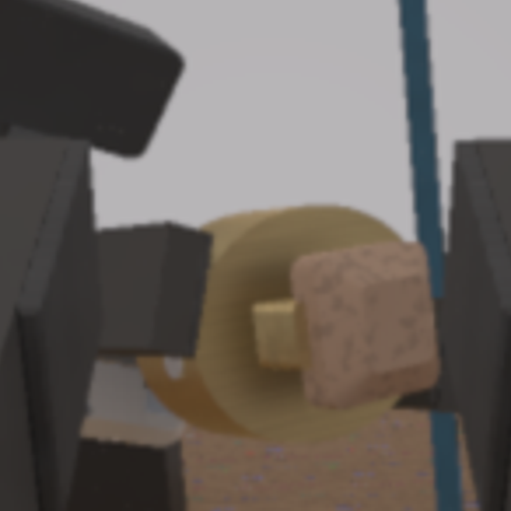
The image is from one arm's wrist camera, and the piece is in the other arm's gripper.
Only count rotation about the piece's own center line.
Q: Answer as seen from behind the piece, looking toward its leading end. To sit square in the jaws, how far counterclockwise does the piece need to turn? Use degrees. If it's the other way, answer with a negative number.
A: 19
